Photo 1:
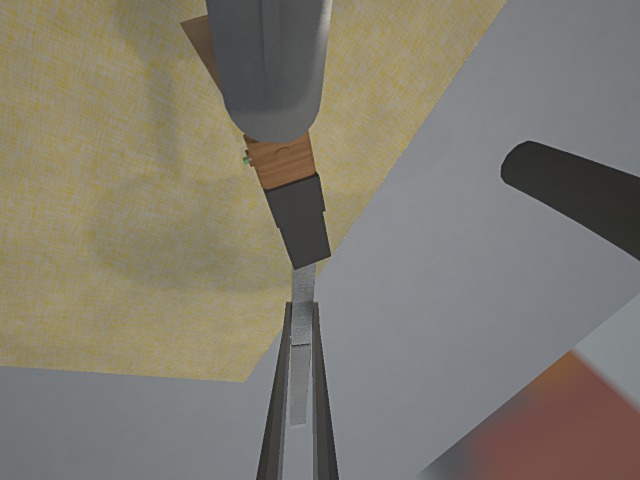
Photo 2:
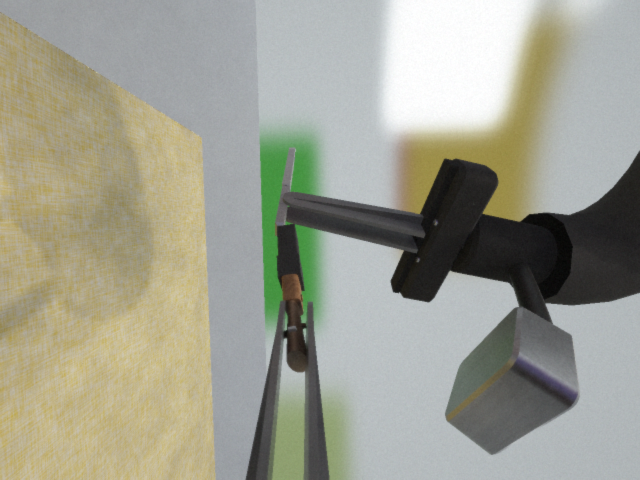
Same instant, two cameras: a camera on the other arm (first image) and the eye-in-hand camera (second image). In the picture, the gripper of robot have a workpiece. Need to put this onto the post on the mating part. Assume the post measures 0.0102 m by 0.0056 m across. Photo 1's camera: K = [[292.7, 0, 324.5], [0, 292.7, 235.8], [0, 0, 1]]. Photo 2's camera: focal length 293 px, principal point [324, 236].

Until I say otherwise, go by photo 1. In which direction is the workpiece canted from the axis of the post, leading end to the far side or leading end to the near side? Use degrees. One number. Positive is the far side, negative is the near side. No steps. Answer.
9
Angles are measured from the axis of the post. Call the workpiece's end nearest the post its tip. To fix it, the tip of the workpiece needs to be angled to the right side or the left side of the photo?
It needs to be angled to the left side.
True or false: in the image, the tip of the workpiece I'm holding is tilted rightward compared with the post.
True
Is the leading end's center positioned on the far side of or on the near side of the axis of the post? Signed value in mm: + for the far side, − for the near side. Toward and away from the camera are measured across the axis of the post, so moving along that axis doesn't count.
-5.5
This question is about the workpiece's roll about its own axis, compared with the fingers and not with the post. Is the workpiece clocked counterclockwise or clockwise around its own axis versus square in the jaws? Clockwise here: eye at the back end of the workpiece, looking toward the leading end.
Counterclockwise
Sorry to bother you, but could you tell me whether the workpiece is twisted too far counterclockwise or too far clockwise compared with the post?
Counterclockwise
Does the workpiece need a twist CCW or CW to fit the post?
It needs a 10° twist CW.
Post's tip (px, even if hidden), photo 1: [304, 255]
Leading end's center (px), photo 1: [309, 254]
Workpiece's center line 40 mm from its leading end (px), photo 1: [286, 170]
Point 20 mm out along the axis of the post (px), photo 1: [305, 216]
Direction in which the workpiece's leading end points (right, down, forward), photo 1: [0.14, 0.69, 0.71]
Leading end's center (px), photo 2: [287, 233]
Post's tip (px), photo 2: [279, 230]
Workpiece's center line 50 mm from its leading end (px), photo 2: [293, 302]
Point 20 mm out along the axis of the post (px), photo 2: [276, 247]
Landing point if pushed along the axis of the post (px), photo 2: [288, 229]
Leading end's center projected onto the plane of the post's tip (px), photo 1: [308, 263]
